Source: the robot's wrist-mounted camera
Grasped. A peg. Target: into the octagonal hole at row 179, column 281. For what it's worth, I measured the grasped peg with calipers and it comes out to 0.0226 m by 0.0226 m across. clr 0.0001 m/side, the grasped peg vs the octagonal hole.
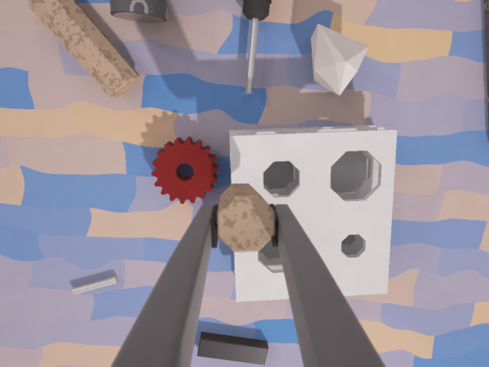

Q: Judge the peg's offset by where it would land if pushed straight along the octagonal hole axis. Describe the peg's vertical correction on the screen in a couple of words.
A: Move it up
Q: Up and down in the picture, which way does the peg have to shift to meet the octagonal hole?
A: Up
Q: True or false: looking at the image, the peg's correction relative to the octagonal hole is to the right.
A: True
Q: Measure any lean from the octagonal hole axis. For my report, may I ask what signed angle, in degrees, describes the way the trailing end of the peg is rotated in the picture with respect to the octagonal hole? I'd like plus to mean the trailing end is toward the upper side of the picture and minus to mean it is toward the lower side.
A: +9°
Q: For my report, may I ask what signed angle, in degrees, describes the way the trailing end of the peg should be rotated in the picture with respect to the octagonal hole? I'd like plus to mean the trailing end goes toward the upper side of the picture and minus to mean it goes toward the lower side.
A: -9°
